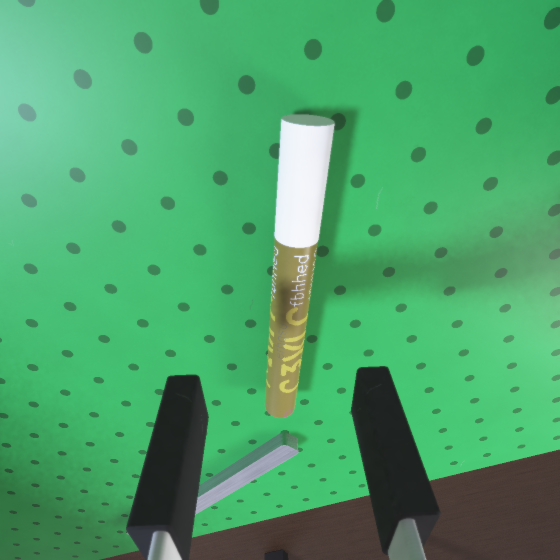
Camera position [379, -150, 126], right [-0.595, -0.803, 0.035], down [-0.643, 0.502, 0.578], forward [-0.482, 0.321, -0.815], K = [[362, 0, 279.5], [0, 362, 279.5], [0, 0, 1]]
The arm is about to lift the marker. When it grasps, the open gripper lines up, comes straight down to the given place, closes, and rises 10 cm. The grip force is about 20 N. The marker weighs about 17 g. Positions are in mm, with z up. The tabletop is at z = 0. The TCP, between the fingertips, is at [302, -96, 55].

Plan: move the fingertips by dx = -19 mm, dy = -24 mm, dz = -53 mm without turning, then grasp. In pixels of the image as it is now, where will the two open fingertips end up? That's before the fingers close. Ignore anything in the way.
[292, 292] and [398, 288]

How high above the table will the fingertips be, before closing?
2 mm

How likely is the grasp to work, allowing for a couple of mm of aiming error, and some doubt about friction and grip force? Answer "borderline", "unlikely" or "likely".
unlikely
